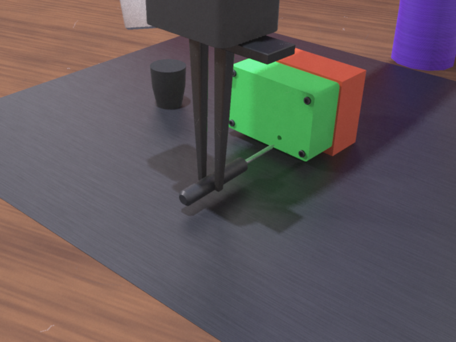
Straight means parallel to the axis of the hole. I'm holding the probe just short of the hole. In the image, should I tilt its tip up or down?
Down

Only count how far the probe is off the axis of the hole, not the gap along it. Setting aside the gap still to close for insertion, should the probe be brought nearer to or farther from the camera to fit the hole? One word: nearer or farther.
nearer

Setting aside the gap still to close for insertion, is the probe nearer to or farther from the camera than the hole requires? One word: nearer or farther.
farther

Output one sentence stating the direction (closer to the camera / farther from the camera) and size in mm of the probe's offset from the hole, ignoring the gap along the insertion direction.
The probe is 2.6 mm farther from the camera.

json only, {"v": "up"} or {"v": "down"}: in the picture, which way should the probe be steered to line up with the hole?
{"v": "up"}

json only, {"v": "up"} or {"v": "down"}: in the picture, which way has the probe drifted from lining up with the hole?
{"v": "down"}
